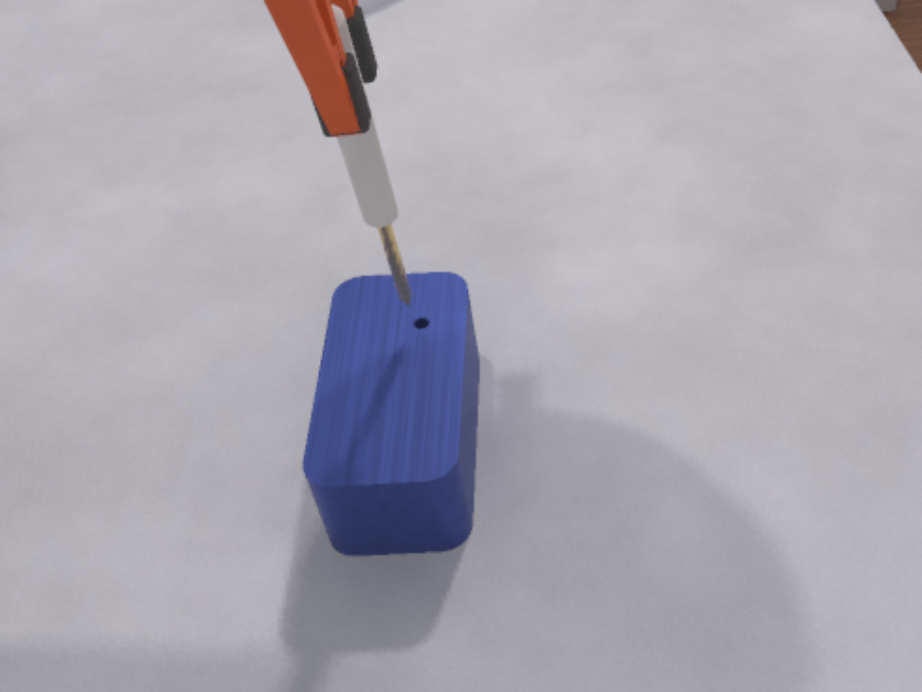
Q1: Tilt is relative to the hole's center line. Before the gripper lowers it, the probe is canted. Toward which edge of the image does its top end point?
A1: Left
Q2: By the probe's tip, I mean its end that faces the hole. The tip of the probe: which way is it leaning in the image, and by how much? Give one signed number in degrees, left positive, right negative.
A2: -2°
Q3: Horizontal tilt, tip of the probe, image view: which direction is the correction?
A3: Left
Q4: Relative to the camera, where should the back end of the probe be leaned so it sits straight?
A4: Away from the camera
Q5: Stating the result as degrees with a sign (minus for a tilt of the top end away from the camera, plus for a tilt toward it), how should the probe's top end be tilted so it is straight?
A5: -11°
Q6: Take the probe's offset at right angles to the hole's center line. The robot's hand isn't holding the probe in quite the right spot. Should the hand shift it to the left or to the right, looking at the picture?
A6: It should shift it to the right.
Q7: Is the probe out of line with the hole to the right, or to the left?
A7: left
